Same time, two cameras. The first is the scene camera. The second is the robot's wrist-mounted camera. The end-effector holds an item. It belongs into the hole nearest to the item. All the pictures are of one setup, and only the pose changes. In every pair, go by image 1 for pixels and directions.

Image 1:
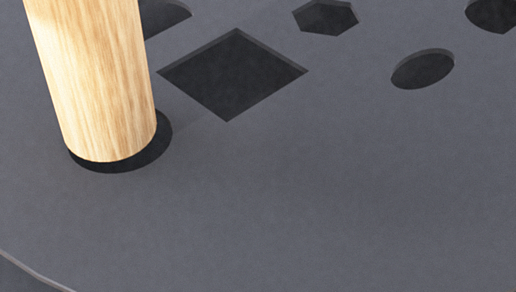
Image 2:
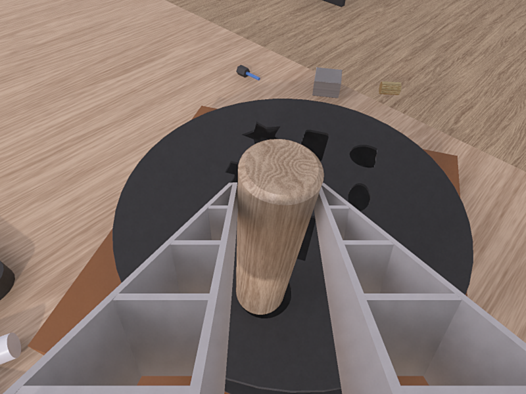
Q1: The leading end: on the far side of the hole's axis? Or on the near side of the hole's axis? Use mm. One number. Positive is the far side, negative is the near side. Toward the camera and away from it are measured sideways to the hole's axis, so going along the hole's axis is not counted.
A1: +2

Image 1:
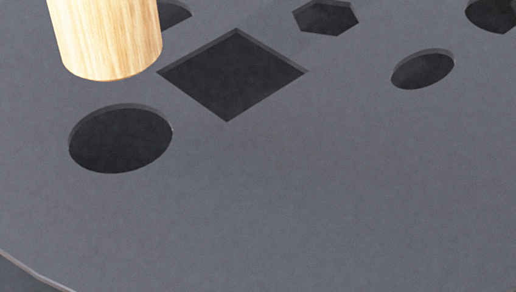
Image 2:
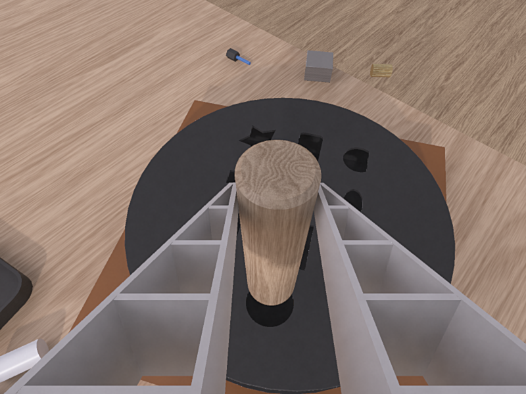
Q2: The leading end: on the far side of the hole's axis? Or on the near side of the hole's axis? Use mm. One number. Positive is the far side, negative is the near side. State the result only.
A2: +2

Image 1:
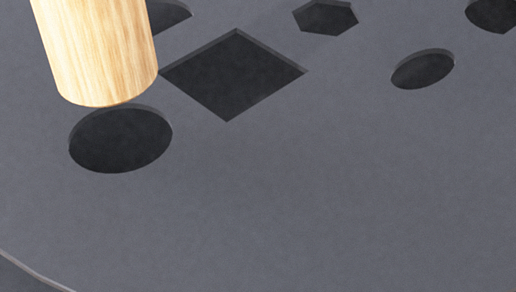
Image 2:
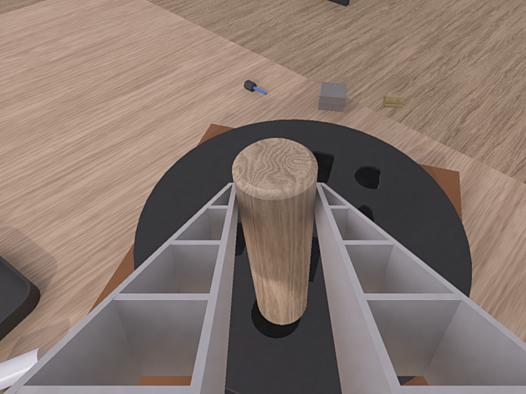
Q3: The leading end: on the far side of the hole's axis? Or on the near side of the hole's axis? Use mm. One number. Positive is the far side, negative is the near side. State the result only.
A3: -4
